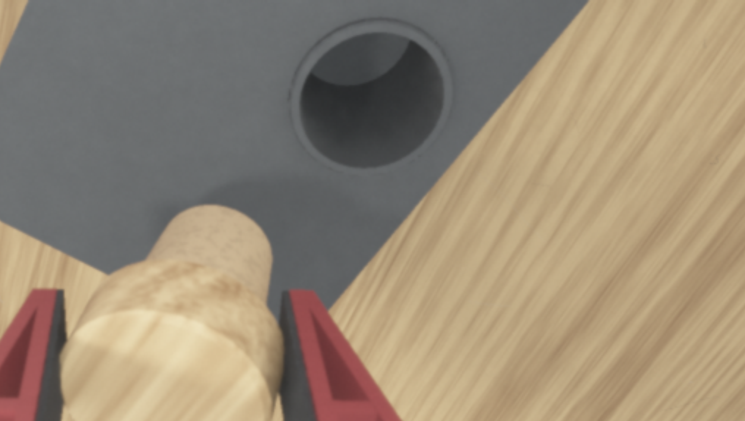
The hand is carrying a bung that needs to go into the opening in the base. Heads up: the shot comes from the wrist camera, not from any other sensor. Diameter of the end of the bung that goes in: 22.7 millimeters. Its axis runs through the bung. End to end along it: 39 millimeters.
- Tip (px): (215, 254)
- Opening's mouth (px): (370, 103)
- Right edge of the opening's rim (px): (444, 96)
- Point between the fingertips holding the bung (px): (172, 328)
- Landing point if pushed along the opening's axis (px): (218, 223)

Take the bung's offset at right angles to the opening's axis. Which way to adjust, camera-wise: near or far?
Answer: Near.

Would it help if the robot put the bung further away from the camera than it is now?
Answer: No

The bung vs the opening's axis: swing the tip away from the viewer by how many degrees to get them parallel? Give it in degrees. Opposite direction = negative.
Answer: 1.2

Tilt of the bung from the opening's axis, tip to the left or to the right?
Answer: Right

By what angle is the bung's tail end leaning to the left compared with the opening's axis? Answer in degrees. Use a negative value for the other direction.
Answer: 9.8
